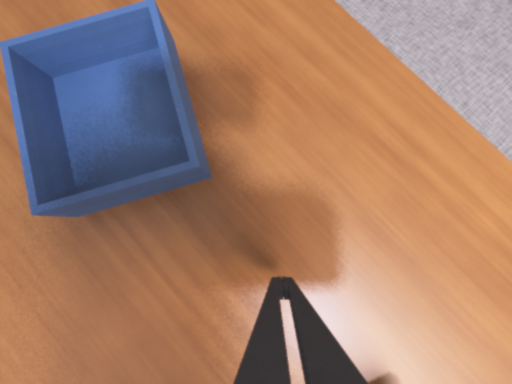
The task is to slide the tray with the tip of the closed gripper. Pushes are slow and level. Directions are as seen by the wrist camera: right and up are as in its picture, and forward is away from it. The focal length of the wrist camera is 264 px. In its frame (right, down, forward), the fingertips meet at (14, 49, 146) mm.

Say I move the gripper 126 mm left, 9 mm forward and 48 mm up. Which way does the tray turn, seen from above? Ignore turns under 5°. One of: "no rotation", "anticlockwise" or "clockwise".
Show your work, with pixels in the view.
The push goes from (281, 280) to (65, 193).
In the view, it goes mostly left.
The center of mass is at (118, 118).
The push's line passes below the center of mass.
Pushing left, below the center of mass, turns it clockwise.
Answer: clockwise
